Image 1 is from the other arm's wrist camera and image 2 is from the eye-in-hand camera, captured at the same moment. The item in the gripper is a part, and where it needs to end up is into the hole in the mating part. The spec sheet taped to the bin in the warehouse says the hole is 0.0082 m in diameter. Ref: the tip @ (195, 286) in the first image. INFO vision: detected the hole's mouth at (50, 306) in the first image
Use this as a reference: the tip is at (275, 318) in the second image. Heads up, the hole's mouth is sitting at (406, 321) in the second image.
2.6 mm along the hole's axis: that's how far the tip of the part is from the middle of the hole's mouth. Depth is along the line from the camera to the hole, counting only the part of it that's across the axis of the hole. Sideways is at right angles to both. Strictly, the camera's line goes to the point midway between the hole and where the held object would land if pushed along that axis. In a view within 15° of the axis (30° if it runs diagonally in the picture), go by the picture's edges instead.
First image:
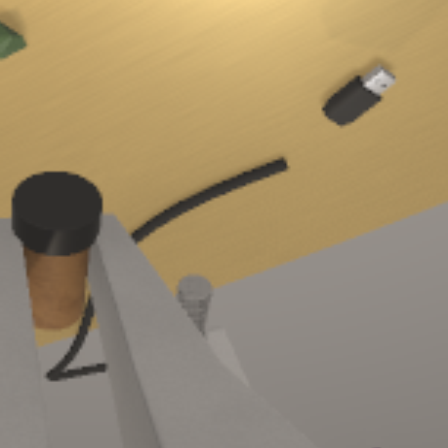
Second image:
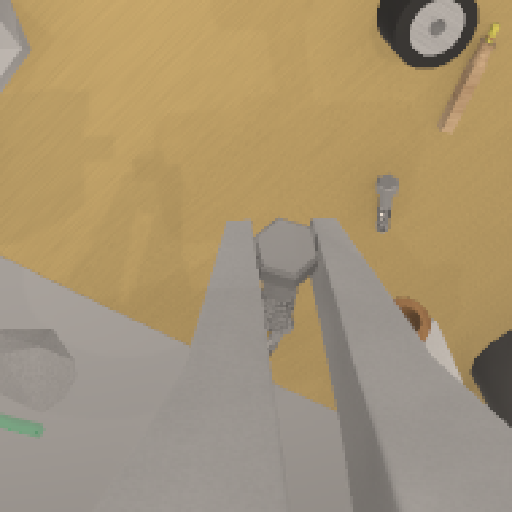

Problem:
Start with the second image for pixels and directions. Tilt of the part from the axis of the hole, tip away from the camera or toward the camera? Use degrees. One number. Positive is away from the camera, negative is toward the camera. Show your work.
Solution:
Tip at (275, 318)
30 mm back along its center line: (284, 262)
If it were straight, that would be at (289, 257)
The difference has a component of 6.3 px toward the camera
At about 4.21 px/mm, that's 6.3 / 4.21 = 1.5 mm
Its back end leans asin(1.5 / 30) = 3° that way, so its tip points away from the camera
Answer: 3
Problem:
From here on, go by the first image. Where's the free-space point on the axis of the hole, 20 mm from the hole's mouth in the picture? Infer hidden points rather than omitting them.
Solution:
(46, 364)
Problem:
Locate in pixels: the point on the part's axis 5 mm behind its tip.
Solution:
(192, 301)
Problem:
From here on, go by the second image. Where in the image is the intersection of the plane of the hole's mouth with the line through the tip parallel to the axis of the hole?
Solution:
(274, 322)
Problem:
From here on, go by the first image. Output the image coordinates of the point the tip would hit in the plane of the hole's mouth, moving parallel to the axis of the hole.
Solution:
(197, 278)
